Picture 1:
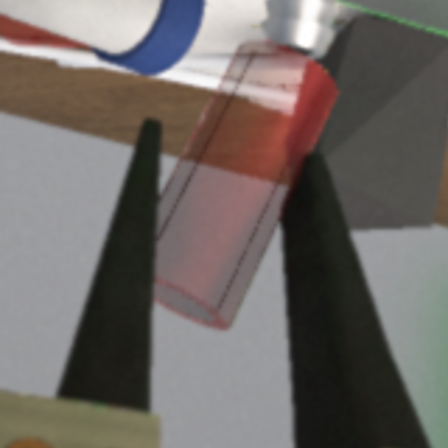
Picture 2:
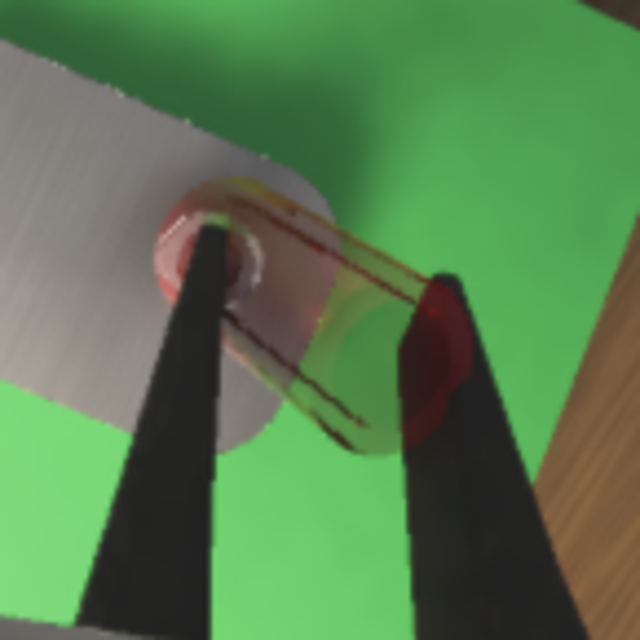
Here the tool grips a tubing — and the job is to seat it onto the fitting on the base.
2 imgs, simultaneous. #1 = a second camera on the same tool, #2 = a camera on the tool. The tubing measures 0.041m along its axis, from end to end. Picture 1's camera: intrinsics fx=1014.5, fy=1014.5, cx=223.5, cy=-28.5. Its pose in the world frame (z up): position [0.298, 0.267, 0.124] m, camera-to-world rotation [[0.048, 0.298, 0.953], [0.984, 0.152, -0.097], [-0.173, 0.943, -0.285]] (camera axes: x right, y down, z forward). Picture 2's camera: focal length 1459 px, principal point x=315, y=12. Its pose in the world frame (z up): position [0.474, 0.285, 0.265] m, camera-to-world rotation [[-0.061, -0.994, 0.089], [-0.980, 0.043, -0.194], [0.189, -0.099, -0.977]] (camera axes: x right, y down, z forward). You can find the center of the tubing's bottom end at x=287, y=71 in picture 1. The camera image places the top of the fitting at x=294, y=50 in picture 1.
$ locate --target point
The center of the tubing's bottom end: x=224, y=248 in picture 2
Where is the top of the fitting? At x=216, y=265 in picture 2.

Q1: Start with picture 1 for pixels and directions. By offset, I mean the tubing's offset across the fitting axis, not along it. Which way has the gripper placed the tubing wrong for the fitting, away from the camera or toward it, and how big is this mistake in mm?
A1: Away from the camera, 2.3 mm.
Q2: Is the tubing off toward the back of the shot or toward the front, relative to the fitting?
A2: Toward the back
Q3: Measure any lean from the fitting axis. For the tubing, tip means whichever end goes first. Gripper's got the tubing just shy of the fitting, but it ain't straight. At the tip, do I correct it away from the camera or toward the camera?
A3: Toward
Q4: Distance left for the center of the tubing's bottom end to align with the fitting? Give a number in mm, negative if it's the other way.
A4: -0.6
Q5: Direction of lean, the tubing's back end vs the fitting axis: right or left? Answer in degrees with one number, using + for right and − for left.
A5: -15
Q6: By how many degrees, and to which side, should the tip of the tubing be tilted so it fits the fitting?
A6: 15° to the left
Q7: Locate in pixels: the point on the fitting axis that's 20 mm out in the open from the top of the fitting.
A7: x=275, y=172
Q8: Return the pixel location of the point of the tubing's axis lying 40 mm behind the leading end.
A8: x=177, y=295
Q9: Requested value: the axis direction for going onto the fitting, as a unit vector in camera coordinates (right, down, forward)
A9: [0.17, -0.94, 0.29]
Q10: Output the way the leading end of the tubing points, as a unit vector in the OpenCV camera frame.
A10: [0.43, -0.77, 0.47]
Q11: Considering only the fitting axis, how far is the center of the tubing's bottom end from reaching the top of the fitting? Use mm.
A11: 3.2 mm
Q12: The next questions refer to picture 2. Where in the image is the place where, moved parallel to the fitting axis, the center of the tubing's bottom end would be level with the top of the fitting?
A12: x=220, y=246
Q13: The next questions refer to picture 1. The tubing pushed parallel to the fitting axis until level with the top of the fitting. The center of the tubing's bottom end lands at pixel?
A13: x=290, y=52
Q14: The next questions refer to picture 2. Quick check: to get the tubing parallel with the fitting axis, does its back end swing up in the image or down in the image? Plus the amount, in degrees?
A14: Up, 13°
